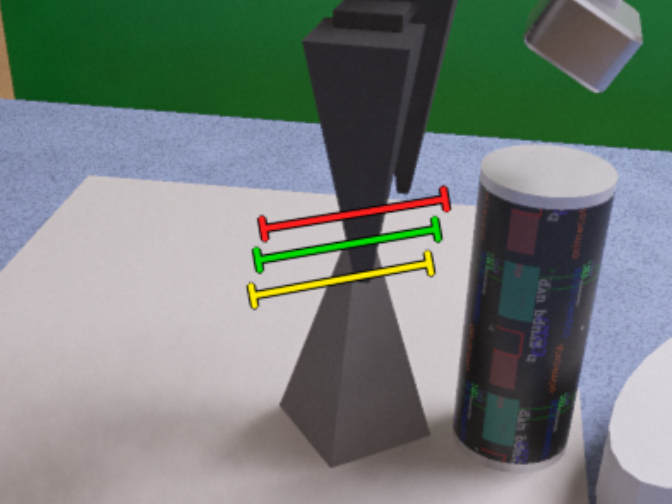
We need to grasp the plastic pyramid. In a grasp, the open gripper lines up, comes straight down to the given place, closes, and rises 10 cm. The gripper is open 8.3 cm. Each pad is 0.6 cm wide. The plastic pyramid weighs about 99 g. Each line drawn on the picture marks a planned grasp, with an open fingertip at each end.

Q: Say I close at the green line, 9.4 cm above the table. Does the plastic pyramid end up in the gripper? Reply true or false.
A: true
